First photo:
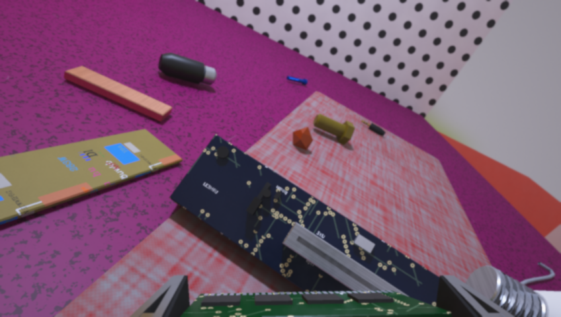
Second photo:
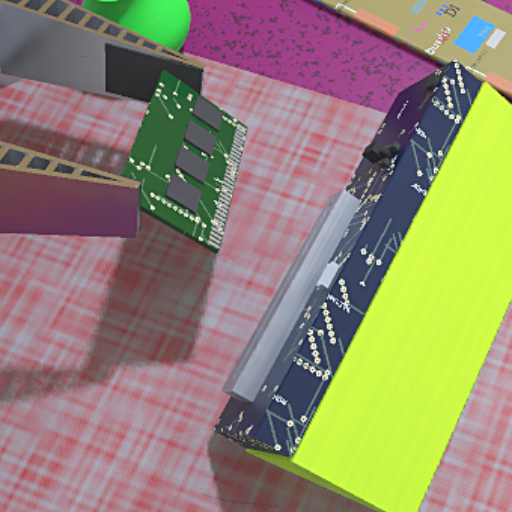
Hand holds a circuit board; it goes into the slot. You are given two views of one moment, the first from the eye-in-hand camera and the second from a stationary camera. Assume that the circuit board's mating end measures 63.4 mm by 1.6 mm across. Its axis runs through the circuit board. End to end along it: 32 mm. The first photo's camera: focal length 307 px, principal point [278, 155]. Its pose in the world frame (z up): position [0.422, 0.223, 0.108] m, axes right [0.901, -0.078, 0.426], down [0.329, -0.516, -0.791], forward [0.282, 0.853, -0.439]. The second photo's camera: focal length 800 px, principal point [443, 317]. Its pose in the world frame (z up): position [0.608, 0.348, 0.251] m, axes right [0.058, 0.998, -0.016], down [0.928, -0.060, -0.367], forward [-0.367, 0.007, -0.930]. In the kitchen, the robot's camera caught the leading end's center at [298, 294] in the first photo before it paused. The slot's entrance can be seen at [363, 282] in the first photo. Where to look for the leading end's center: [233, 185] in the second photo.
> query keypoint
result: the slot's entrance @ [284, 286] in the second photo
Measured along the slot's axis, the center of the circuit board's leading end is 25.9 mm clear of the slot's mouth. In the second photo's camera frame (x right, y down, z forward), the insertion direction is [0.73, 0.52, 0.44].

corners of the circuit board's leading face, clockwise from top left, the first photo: [204, 293], [388, 290], [388, 295], [203, 298]
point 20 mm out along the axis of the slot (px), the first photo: [378, 291]
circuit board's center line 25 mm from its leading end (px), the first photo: [314, 312]
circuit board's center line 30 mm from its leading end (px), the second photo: [147, 130]
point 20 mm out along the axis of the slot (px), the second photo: [228, 250]
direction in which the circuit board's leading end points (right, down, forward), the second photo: [0.72, 0.46, 0.53]
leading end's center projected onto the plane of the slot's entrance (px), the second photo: [300, 231]
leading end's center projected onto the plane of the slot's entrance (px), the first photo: [295, 281]

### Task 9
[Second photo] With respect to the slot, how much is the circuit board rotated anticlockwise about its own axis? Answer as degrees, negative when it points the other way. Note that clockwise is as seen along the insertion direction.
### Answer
33.1

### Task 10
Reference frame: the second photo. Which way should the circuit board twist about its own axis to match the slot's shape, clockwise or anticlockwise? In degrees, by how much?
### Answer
clockwise, 33.1°

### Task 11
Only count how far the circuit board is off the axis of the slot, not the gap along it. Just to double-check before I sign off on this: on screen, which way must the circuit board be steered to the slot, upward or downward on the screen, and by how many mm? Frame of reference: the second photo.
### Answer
Downward, 17.3 mm

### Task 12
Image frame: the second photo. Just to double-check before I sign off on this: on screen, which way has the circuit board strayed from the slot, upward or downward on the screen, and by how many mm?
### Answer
Upward, 17.3 mm

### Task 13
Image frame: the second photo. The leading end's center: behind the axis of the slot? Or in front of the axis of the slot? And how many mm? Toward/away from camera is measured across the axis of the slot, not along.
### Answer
behind, 21.9 mm

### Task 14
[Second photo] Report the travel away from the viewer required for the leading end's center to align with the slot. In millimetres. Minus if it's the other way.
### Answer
-21.9

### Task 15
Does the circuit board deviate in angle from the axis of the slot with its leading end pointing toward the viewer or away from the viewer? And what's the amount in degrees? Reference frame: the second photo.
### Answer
away, 5.5°

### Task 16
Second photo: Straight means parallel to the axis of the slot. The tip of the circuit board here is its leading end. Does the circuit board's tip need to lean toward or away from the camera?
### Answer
It needs to lean toward the camera.

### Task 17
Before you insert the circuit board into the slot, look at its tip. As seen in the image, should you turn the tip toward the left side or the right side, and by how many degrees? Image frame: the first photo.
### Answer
The right side, 5.8 degrees

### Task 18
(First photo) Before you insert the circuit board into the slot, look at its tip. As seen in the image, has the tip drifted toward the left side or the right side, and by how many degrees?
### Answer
The left side, 5.8 degrees
